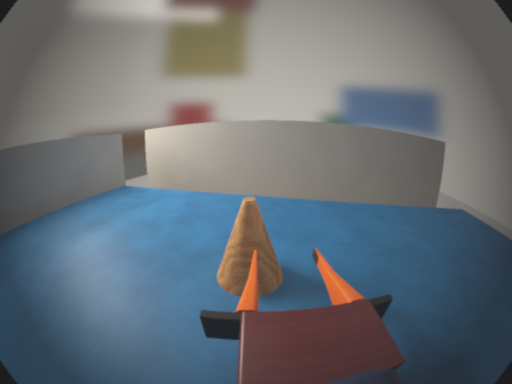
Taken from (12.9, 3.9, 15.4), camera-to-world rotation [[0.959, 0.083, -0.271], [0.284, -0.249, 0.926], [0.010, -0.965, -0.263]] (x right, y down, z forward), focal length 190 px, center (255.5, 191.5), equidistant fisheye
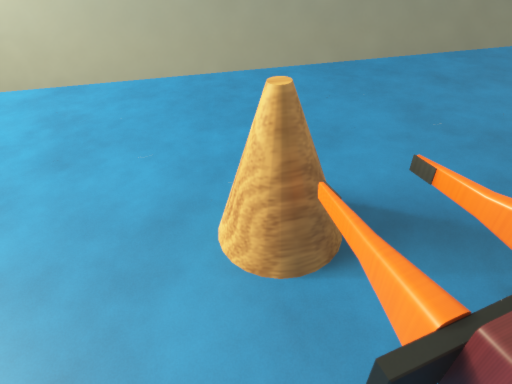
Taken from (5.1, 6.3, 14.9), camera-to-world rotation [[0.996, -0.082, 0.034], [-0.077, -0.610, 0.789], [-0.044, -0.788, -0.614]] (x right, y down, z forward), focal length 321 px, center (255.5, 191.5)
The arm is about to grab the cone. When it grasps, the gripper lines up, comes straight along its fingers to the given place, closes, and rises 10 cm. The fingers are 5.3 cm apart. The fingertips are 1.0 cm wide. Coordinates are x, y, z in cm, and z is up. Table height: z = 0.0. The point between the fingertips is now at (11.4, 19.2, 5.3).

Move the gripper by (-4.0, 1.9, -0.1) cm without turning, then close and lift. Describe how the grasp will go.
It's held firmly, and lifts cleanly.
